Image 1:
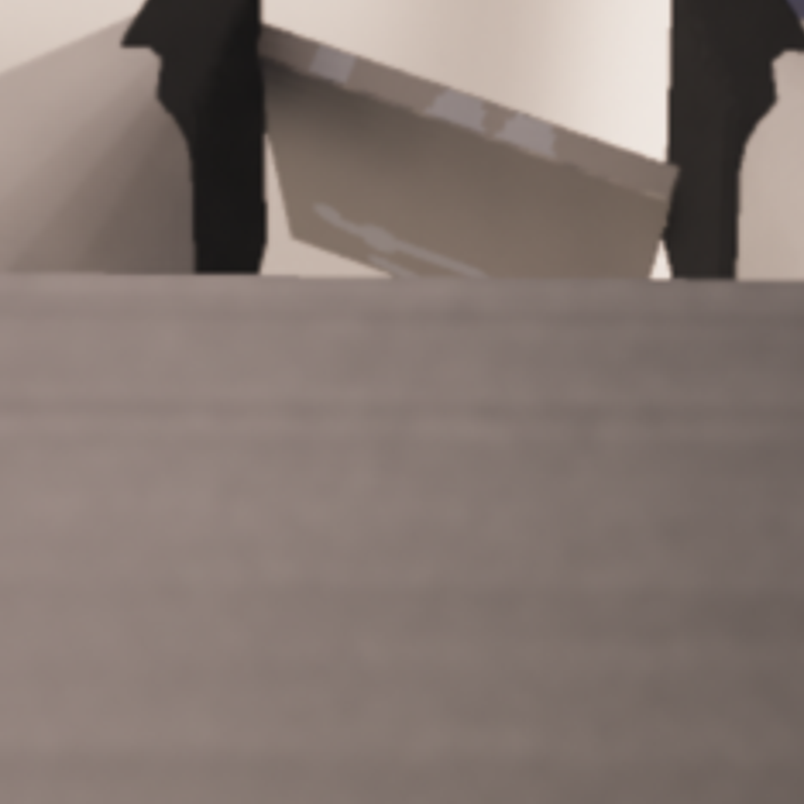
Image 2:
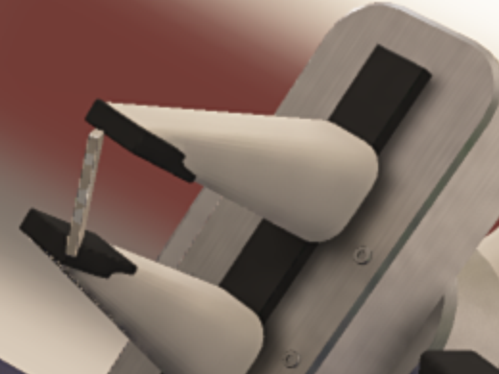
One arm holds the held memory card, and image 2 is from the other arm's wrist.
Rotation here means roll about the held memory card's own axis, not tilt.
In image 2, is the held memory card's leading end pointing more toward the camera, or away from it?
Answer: toward
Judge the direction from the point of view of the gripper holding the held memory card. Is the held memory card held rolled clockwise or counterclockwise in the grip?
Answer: clockwise
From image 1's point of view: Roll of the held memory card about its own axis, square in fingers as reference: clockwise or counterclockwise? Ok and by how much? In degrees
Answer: clockwise, 20.2°
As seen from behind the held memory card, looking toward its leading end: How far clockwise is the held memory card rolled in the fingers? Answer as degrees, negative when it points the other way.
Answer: 20.2
